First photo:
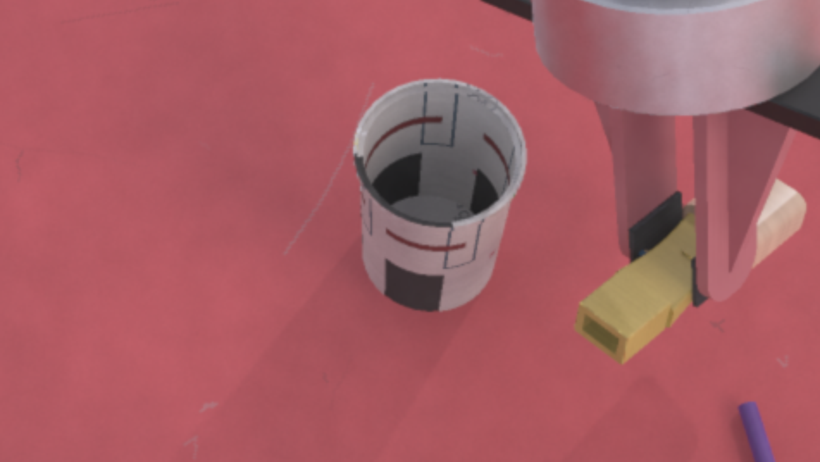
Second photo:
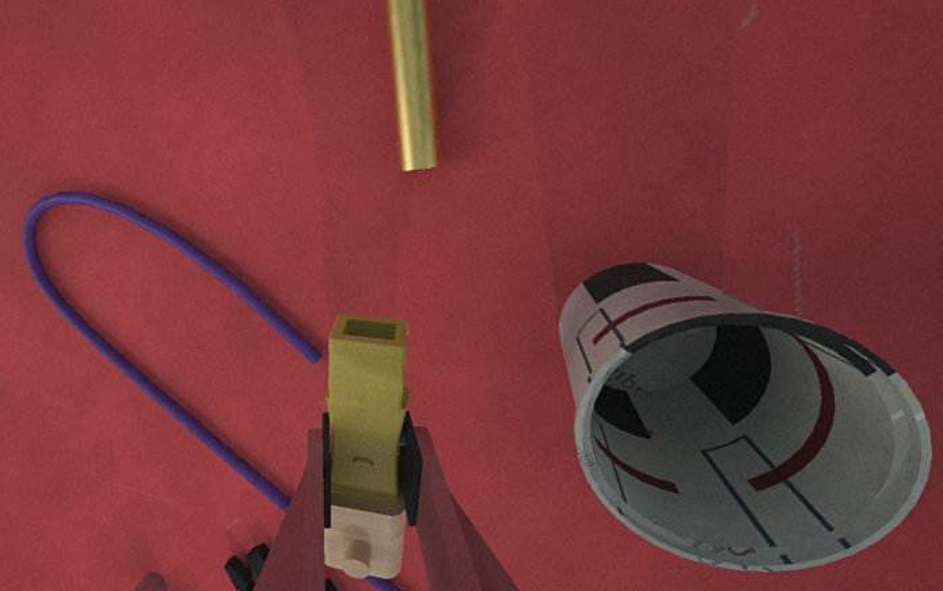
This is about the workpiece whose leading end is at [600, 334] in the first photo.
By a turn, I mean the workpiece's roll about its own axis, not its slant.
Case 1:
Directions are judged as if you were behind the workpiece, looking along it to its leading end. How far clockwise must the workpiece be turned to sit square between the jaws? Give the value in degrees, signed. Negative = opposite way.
13
